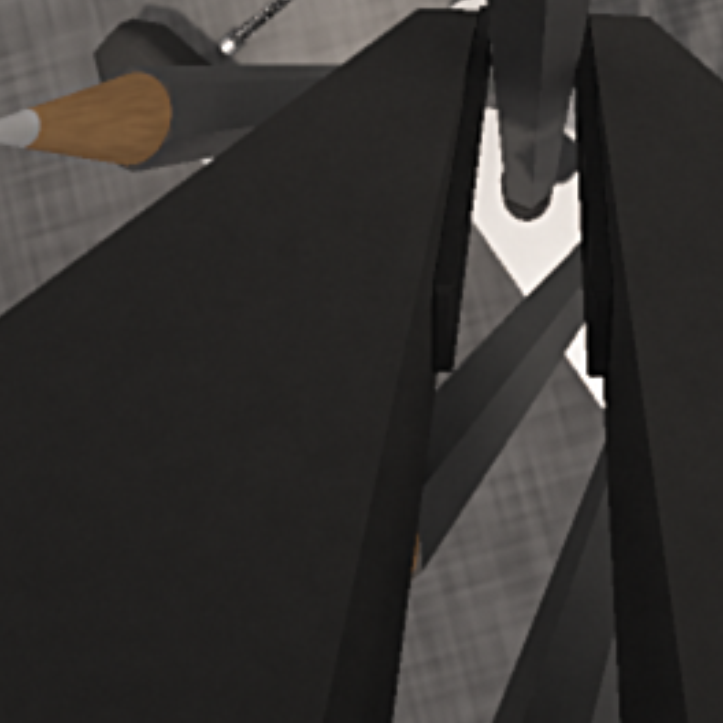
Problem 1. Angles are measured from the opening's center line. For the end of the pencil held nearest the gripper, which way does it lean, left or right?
right
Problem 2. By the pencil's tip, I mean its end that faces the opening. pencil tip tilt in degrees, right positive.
-13.3
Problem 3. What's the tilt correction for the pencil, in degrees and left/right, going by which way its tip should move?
13.3° right
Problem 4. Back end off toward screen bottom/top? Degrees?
Toward screen top, 14.9°
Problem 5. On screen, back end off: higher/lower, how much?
Higher, 14.9°
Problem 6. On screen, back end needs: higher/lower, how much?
Lower, 14.9°
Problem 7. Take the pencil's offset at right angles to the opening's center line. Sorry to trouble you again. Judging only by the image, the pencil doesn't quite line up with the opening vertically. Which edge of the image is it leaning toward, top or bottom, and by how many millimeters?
Bottom, 3.3 mm
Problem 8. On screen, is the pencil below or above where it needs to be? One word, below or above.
below
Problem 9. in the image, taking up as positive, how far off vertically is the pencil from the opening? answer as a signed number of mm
-3.3 mm
